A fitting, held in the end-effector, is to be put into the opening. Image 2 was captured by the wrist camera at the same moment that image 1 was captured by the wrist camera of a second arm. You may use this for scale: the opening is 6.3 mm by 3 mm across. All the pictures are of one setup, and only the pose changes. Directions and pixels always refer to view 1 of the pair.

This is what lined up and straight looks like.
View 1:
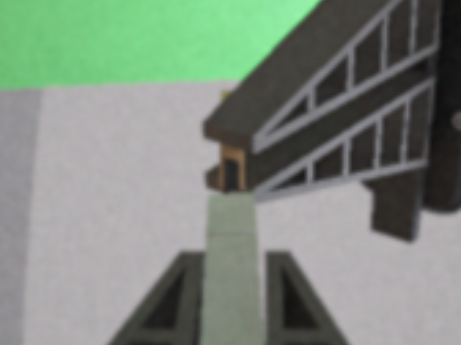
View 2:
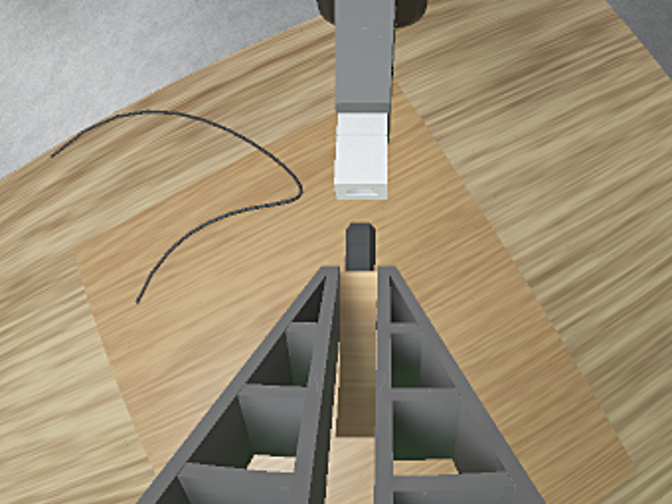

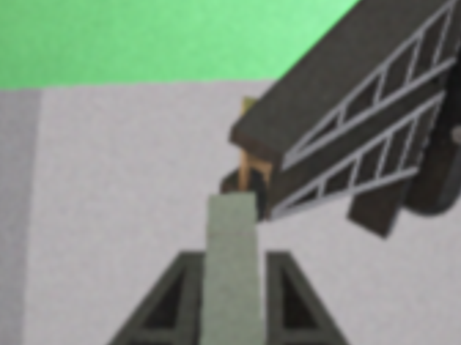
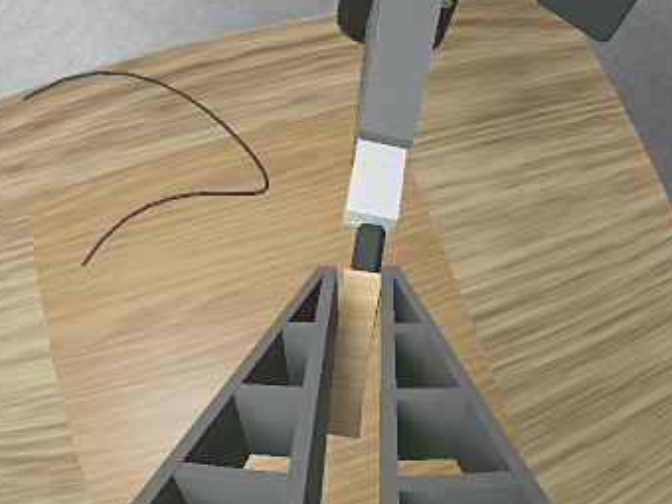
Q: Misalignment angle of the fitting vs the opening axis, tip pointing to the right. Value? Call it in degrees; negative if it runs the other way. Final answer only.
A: 0.0
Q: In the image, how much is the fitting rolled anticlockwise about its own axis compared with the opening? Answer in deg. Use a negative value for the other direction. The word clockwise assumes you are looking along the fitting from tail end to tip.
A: 10.3
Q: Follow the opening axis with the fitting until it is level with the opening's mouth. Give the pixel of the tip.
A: [257, 221]
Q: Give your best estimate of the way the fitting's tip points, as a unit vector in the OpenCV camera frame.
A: [0.04, 0.45, -0.89]

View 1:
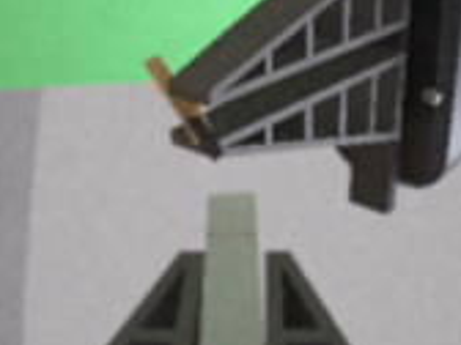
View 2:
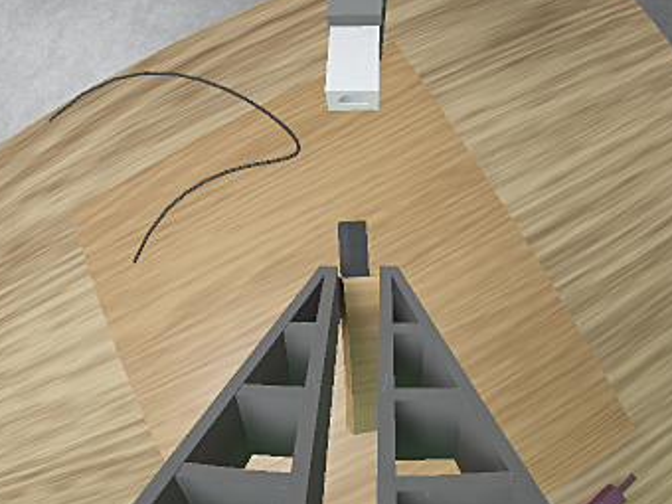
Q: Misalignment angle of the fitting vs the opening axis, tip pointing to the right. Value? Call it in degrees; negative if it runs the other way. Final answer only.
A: 20.6
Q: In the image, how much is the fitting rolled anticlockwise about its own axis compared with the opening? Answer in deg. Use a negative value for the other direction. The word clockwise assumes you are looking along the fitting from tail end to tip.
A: -22.1
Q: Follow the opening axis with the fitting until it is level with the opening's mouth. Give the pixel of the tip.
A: [211, 218]
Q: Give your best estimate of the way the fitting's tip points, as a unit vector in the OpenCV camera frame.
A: [0.38, 0.47, -0.79]
